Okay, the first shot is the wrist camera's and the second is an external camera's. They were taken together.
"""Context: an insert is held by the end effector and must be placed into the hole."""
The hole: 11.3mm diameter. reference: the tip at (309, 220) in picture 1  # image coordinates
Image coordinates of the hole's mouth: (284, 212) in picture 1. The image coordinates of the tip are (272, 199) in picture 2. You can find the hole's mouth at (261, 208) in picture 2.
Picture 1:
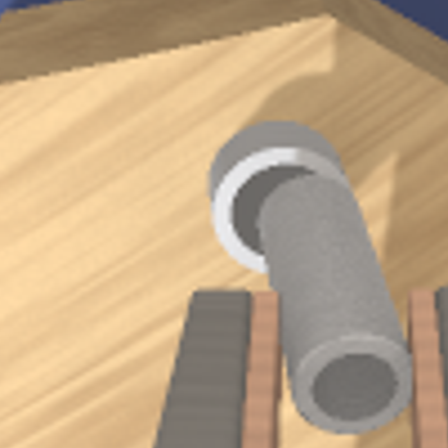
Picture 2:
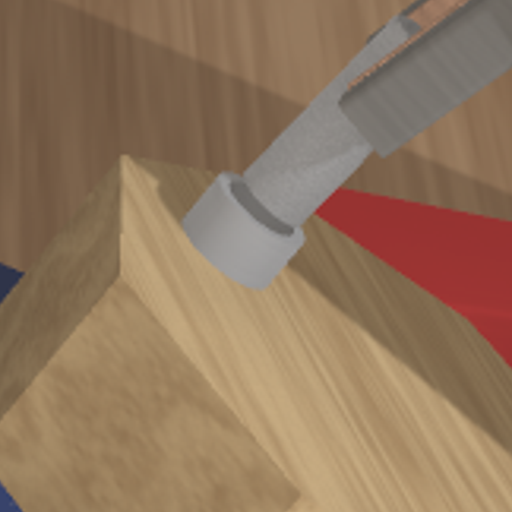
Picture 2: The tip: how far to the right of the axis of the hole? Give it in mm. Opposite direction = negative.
0

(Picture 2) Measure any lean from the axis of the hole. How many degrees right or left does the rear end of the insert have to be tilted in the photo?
4° left.

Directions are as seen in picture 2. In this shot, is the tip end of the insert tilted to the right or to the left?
It's tilted to the left.

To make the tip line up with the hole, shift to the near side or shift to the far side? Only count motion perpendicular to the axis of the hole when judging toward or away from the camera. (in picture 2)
near side

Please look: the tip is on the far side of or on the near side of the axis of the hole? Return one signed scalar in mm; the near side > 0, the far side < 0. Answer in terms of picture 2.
-3
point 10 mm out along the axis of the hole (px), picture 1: (294, 251)
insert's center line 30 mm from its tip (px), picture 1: (352, 378)
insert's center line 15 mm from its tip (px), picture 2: (344, 124)
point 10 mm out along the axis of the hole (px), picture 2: (306, 155)
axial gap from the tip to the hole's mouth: 1 mm
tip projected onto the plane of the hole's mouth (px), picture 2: (267, 205)
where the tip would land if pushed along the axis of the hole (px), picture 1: (308, 215)

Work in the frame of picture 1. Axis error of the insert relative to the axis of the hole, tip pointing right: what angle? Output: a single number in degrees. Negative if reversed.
1
